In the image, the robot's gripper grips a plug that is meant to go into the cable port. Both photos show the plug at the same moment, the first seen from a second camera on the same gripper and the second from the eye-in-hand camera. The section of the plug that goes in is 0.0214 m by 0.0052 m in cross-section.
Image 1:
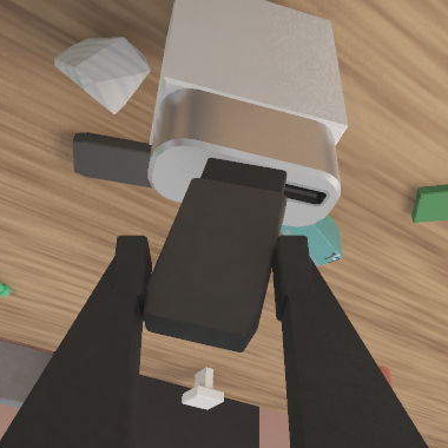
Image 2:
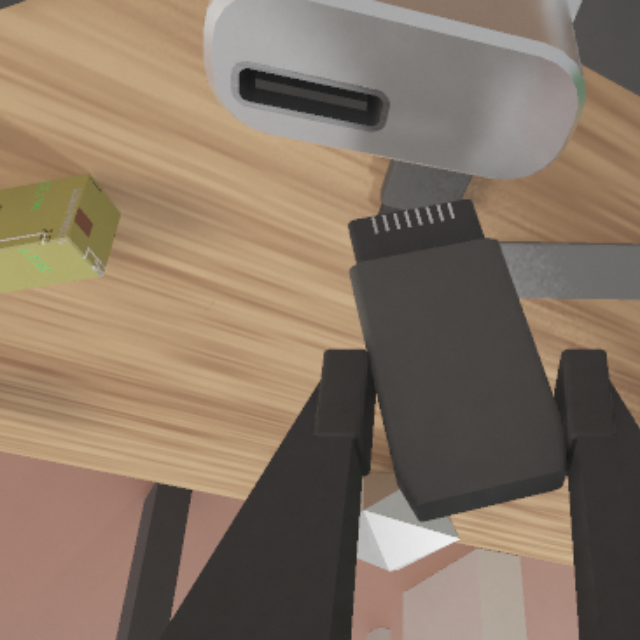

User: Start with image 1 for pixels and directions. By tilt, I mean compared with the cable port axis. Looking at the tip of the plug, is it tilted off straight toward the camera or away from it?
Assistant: Away
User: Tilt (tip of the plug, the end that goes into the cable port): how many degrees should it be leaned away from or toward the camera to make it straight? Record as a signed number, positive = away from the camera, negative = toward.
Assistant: -6°
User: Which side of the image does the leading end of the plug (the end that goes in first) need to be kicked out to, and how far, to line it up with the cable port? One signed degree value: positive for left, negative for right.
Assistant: 11°
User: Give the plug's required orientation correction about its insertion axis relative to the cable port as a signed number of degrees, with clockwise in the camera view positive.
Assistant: 15°
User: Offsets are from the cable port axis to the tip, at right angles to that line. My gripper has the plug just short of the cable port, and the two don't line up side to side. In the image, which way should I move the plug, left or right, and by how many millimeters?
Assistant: Right, 12 mm
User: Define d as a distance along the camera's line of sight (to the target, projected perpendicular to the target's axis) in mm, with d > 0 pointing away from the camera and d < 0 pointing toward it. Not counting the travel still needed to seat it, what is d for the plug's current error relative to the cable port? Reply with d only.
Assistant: -18
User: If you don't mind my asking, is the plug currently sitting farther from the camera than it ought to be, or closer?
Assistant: closer
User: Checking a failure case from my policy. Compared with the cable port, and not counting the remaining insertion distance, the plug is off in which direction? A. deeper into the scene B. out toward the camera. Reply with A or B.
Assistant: B
